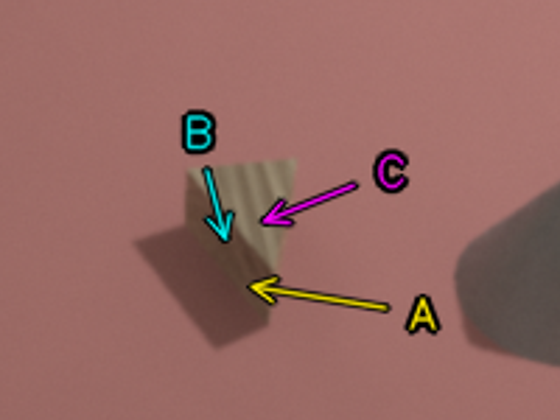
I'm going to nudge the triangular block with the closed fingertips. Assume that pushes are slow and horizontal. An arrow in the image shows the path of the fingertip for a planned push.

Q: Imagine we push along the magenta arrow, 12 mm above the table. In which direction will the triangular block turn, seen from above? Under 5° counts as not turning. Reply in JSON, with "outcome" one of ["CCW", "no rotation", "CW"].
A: {"outcome": "CCW"}
